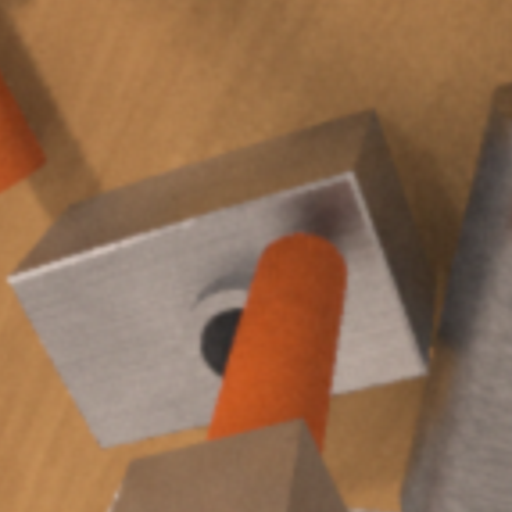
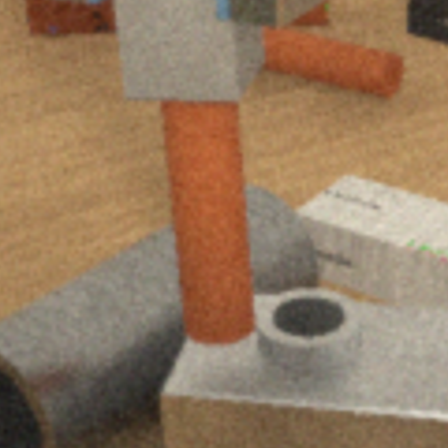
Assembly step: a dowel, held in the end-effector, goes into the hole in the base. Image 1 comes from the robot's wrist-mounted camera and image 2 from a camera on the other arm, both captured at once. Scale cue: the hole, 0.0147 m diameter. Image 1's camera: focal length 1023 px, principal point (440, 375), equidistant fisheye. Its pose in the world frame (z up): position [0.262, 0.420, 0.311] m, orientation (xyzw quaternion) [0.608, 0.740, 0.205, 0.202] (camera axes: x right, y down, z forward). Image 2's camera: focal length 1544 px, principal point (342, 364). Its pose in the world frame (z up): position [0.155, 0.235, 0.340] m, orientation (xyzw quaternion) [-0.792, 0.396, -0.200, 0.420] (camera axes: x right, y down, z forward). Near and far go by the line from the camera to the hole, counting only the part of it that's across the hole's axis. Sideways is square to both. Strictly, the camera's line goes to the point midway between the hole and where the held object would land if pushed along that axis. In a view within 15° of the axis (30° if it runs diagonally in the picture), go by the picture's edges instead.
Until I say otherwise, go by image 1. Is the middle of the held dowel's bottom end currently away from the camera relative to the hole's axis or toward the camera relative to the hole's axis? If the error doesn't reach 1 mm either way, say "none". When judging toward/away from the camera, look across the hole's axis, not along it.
toward
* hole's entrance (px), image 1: (244, 348)
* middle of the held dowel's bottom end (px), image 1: (302, 274)
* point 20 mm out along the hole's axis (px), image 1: (215, 422)
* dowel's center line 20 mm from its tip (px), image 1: (285, 350)
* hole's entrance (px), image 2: (308, 316)
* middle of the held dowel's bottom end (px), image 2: (220, 327)
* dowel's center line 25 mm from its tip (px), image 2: (209, 209)
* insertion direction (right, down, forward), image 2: [0.02, 0.82, 0.57]
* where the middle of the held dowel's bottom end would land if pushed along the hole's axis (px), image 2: (221, 341)
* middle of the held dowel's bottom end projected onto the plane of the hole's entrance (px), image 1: (305, 264)

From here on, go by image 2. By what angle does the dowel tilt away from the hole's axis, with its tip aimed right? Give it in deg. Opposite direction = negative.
1

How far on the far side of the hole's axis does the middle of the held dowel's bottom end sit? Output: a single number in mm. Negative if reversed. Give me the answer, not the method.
-7.3

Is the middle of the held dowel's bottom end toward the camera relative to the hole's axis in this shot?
yes
